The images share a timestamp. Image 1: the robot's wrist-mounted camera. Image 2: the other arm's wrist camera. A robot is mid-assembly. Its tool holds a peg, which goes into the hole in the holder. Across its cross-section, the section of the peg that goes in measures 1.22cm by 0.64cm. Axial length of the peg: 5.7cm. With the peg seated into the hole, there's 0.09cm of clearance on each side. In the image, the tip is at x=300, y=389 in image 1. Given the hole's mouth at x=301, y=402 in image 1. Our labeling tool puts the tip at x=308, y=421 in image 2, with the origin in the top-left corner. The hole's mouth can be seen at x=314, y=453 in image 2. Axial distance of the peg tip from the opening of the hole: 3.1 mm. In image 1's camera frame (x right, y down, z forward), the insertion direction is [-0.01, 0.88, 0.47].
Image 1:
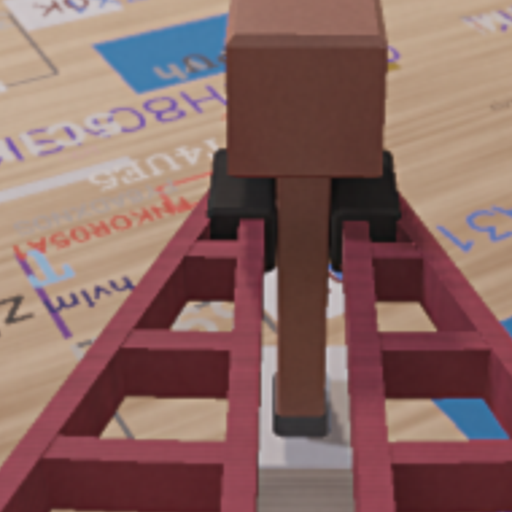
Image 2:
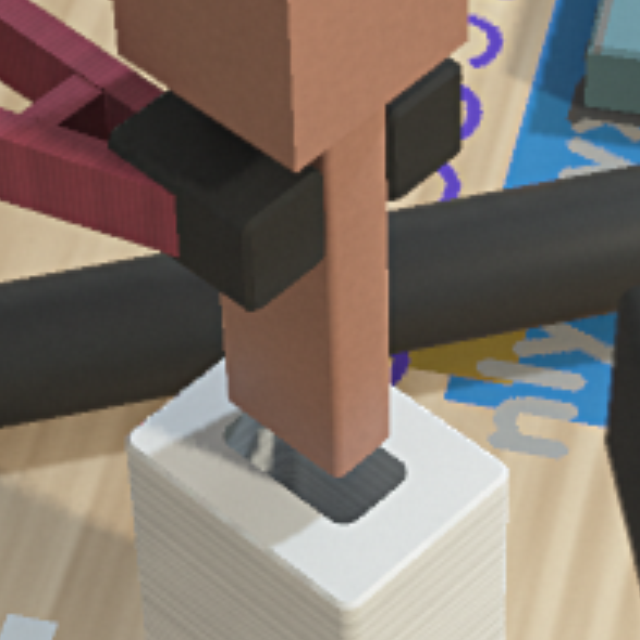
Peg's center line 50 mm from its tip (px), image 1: x=305, y=63
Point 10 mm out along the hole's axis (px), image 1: x=302, y=348
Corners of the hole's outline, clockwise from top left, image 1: x=272, y=368, x=329, y=368, x=331, y=437, x=271, y=437
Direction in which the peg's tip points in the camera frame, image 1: [-0.01, 0.88, 0.47]
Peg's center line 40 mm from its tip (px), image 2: x=292, y=52
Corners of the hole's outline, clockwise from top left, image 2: x=215, y=435, x=286, y=378, x=416, y=471, x=344, y=531
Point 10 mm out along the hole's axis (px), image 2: x=311, y=370
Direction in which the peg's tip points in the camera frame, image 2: [0.07, 0.71, 0.70]
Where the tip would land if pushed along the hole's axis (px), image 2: x=310, y=447
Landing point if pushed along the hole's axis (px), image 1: x=300, y=405
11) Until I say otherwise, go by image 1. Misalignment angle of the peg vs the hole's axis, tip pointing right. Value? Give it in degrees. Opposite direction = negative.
0
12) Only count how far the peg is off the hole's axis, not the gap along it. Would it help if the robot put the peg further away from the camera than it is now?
Yes
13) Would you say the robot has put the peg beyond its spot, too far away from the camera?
No
